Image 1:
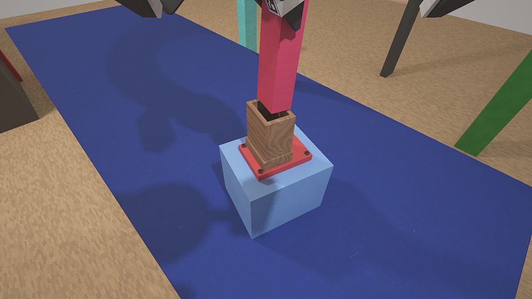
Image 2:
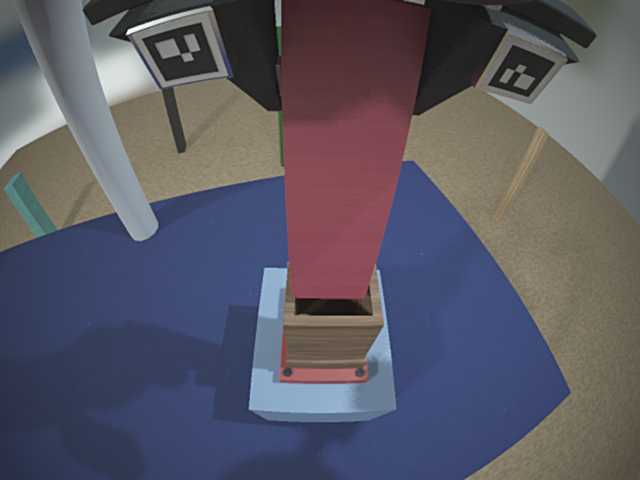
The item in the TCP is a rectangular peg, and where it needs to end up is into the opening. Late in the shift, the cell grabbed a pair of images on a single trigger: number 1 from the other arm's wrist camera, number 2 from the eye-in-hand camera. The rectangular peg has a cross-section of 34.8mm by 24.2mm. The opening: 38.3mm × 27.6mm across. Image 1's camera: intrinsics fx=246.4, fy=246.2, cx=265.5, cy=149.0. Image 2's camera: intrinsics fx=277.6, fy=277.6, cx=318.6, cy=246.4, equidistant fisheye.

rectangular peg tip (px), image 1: (273, 103)
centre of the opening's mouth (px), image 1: (270, 108)
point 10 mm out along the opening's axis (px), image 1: (270, 101)
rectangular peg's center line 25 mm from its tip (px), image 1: (275, 83)
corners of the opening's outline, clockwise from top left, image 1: (251, 102), (272, 96), (289, 114), (267, 121)
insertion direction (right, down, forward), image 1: [-0.02, 0.70, 0.72]
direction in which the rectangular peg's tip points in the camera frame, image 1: [-0.07, 0.71, 0.70]
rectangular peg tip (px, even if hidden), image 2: (328, 279)
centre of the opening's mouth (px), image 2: (333, 291)
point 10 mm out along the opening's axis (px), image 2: (334, 280)
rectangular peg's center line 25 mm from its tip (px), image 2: (331, 245)
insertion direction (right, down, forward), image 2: [-0.04, 0.64, 0.77]
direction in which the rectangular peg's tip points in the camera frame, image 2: [-0.04, 0.68, 0.73]
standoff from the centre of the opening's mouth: 3.4 mm
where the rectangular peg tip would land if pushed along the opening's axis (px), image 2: (327, 282)
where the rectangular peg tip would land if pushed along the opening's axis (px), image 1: (273, 106)

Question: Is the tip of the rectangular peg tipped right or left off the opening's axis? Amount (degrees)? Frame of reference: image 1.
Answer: 3 degrees left

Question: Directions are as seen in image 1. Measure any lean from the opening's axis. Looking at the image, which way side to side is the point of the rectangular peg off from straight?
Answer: Left

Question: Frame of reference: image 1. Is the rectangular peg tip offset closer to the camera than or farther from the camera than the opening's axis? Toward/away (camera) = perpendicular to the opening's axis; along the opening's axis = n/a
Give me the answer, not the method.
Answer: farther

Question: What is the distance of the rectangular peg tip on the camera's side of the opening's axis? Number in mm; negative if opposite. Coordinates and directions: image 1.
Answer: -5.0

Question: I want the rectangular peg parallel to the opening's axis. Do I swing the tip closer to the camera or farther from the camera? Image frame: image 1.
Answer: farther

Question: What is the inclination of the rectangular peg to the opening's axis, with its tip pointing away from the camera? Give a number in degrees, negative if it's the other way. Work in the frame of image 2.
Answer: -3
